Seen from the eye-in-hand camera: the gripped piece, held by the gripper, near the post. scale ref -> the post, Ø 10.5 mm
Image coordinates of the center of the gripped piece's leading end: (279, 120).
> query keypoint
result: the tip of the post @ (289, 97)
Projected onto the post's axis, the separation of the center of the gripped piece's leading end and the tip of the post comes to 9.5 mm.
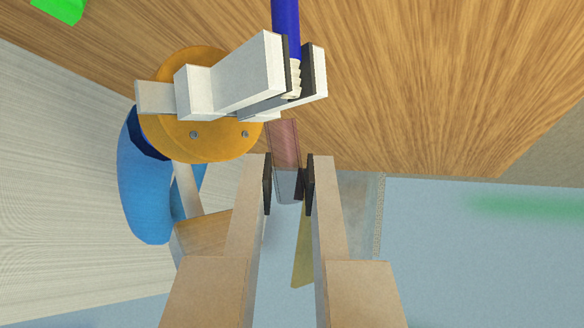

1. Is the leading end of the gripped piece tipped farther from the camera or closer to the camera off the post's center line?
Closer
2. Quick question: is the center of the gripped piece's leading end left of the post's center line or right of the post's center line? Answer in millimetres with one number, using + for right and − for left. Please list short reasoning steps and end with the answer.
Leading end at (279, 120), post at (289, 97)
Gap along the axis ≈ 9.5 mm
Pushed straight on, it lands at (278, 97)
Its miss has a component of 11.7 px left
Scale that way ≈ 2.35 px/mm
Offset = 11.7 / 2.35 = 5.0 mm
Answer: -5.0
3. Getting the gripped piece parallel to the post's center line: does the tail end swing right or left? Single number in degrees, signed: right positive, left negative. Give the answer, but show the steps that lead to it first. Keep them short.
Leading end at (279, 120)
30 mm back along its center line: (290, 187)
If it were straight, that would be at (283, 189)
The difference has a component of 6.5 px right
At about 2.27 px/mm, that's 6.5 / 2.27 = 2.9 mm
Its tail end leans asin(2.9 / 30) = 6° that way, so its leading end points left
Answer: -6
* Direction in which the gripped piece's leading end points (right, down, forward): [-0.15, -0.97, -0.17]
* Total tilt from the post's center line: 8°
